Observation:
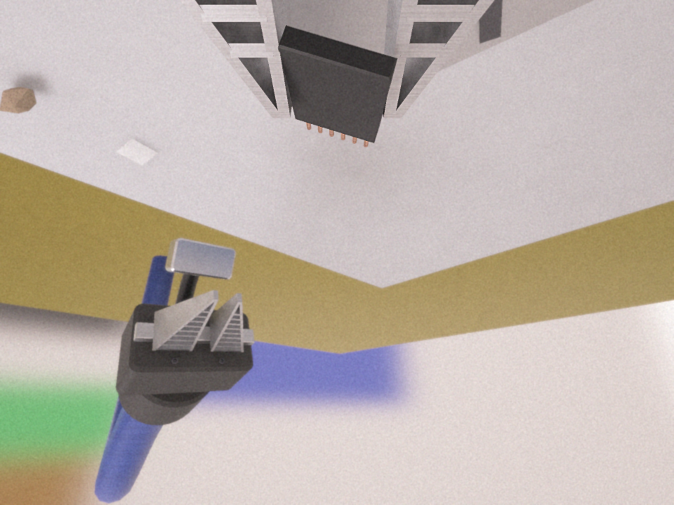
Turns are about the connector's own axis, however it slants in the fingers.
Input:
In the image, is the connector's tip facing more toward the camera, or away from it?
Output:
away
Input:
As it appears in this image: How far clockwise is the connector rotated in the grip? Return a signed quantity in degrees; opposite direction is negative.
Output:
18
